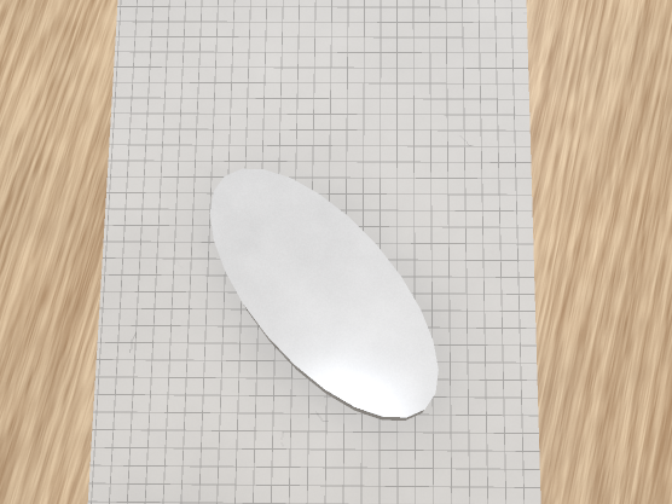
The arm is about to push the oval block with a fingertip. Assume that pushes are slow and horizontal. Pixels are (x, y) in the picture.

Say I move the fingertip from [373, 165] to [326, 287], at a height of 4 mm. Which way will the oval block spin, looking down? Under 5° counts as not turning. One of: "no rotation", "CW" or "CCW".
no rotation
